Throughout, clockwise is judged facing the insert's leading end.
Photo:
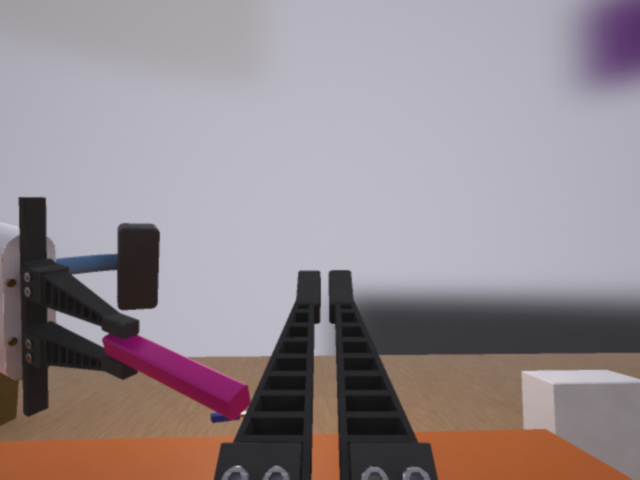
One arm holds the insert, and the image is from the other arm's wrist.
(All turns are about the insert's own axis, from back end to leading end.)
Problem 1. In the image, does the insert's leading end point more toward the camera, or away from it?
toward
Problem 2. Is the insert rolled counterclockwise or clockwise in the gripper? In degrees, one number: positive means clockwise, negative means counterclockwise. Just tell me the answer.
-18
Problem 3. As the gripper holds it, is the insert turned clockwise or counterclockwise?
counterclockwise
